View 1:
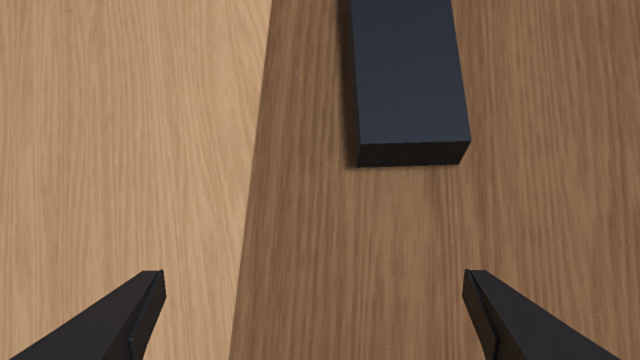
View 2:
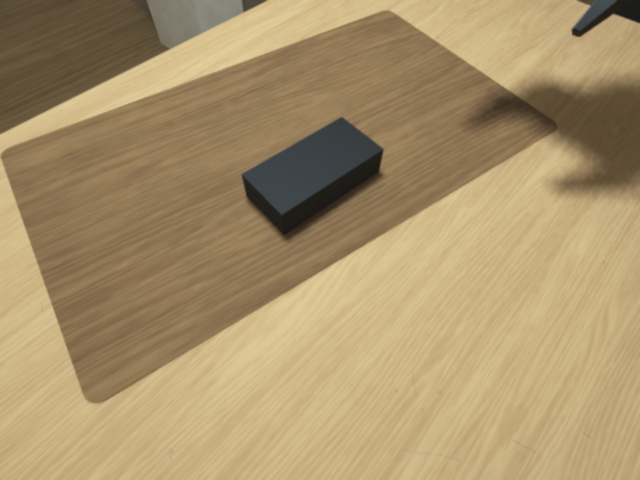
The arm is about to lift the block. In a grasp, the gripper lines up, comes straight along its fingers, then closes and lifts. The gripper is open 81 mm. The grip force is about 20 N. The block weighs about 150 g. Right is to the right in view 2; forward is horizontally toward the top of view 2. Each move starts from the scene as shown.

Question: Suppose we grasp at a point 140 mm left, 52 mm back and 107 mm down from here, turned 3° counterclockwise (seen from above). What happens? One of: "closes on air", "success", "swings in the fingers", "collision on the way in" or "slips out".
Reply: success

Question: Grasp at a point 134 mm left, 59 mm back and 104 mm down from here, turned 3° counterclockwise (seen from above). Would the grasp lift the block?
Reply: Yes.

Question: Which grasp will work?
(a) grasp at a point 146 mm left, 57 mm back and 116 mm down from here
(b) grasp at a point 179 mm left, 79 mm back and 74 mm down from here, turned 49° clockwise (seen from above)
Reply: (a)

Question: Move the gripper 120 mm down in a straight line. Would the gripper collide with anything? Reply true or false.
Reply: false

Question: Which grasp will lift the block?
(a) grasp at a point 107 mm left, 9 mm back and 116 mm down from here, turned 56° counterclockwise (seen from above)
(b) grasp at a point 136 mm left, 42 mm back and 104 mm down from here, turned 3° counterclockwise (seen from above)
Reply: (b)

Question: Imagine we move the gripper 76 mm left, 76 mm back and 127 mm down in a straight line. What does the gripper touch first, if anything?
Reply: The block

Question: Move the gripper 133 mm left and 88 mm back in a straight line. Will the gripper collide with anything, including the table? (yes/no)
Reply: no

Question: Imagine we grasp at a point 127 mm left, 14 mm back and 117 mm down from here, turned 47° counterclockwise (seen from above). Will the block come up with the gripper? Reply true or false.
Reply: false

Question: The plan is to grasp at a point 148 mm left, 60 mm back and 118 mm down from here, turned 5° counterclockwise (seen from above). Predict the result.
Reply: It's held firmly, and lifts cleanly.

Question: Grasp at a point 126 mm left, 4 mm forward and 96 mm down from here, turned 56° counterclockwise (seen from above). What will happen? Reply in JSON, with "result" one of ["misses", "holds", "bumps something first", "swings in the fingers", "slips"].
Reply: {"result": "misses"}
